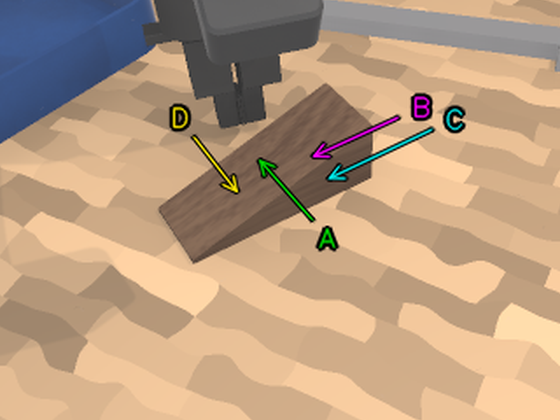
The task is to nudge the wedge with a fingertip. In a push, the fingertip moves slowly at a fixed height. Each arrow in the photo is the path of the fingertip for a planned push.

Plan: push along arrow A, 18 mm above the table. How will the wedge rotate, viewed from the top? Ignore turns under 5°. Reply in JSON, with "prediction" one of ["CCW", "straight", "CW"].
{"prediction": "CW"}
